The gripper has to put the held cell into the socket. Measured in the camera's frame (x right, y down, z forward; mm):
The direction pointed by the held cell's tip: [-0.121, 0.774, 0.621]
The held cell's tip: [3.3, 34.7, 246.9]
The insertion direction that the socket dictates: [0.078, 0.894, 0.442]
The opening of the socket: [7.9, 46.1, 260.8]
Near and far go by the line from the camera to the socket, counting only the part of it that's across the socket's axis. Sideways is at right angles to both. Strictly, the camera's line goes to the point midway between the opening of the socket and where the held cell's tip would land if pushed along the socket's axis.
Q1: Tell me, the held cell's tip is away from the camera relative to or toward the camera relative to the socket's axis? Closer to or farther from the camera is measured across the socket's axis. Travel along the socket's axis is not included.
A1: Toward

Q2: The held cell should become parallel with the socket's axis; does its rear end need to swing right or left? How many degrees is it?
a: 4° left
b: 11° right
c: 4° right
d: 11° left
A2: d

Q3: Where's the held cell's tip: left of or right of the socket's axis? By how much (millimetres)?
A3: 3.5 mm left

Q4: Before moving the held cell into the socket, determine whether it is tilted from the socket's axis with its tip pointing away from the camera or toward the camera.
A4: Away
